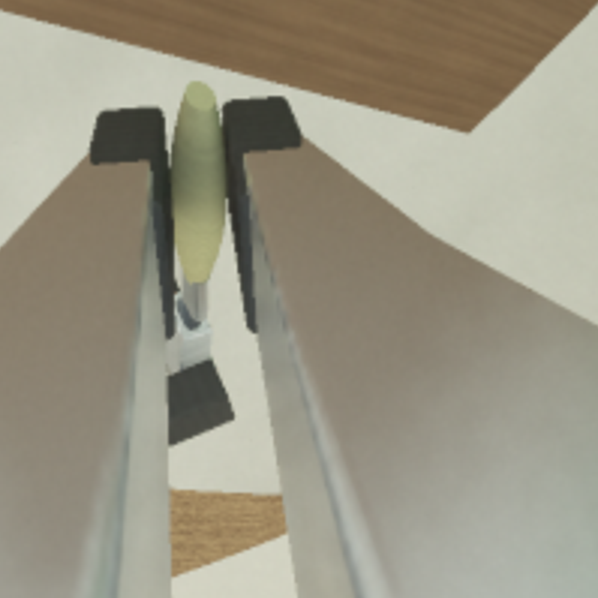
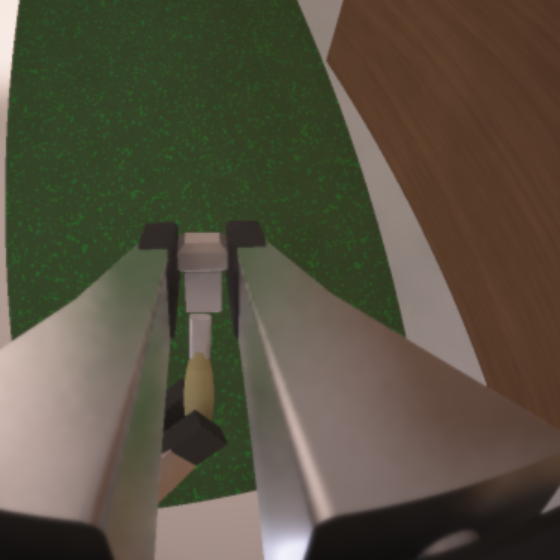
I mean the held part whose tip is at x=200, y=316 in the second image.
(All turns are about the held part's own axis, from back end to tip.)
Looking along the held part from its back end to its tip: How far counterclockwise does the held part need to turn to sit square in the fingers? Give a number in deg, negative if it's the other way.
-23

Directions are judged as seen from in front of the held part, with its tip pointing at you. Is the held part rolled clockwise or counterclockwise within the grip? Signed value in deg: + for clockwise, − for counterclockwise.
+23

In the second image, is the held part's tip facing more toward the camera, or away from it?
toward

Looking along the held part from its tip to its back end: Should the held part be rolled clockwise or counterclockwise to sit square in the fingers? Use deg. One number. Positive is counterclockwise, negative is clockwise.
+23
